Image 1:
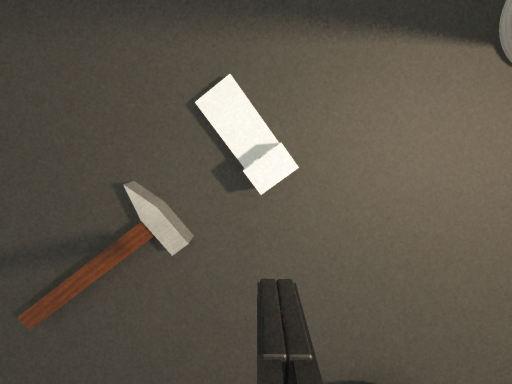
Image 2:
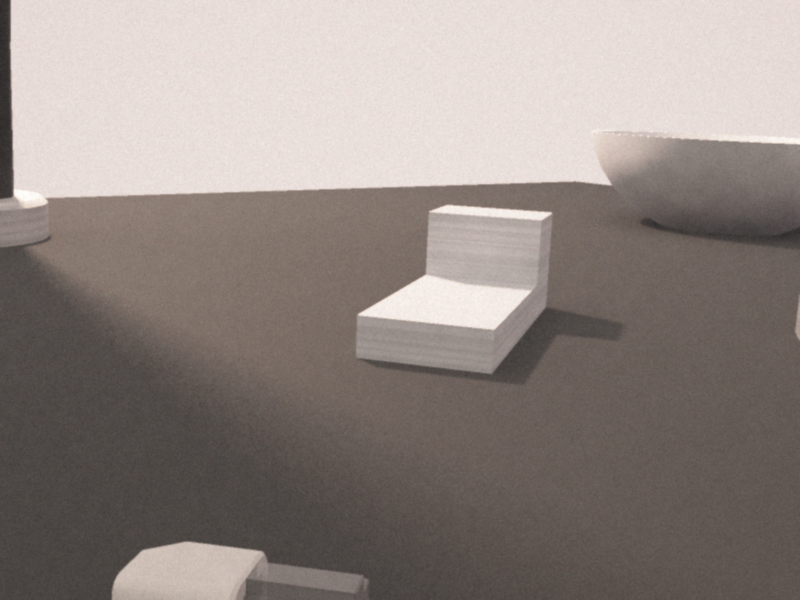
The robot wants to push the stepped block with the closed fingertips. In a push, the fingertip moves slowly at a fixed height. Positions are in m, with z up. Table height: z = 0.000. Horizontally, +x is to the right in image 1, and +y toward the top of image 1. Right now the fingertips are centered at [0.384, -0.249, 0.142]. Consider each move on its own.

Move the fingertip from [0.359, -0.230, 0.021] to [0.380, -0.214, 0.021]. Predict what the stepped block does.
It slides, and turns counterclockwise by about 15° (seen from above).

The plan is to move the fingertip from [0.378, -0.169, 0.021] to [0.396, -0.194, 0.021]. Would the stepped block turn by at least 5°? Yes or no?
Yes

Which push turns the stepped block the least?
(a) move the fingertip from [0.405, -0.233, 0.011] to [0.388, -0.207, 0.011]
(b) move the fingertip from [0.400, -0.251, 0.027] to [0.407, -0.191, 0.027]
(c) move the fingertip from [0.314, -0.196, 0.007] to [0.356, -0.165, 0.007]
(a)
